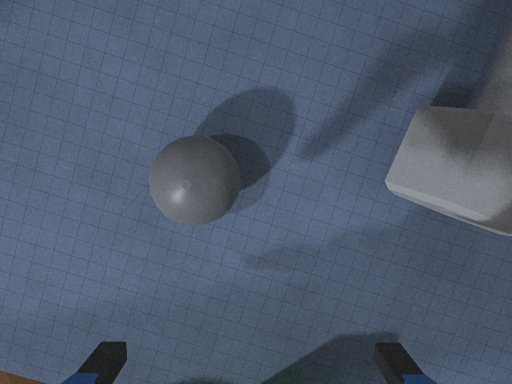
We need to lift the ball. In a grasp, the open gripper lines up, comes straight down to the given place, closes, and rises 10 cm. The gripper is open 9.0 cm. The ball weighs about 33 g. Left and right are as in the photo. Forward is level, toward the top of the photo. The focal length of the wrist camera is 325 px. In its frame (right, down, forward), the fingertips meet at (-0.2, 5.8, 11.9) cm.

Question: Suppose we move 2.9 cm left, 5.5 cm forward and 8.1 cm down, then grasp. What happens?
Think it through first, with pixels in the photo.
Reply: Open fingertips: (126, 182) and (278, 183)
Their height above the table: 0.5 cm
Way in: clear.
The fingers overlap it by 4.3 cm from their tips.
Width at the pads: 4.7 cm
Once gripped, the pads press on it head-on.
Weight: about 33 g
Center of mass: (195, 180), 0.3 cm horizontally from the middle of where it's gripped
The pads can hold that.
Answer: It's held firmly, and lifts cleanly.

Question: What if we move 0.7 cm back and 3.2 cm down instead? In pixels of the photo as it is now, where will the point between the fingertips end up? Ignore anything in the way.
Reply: (251, 324)

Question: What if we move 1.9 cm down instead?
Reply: (251, 324)

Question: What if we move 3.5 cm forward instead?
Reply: (250, 257)

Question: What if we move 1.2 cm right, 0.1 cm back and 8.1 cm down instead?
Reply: (271, 274)

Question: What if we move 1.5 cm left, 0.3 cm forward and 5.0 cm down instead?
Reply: (222, 287)

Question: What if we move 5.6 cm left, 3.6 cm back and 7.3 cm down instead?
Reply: (159, 334)
